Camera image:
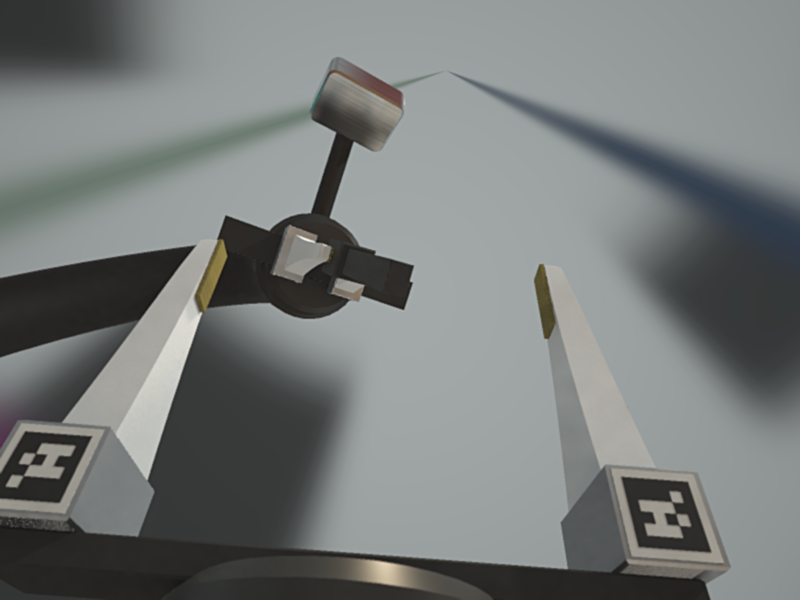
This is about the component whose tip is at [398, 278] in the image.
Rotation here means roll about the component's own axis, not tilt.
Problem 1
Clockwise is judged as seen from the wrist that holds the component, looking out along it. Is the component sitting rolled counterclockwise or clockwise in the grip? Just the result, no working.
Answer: Clockwise
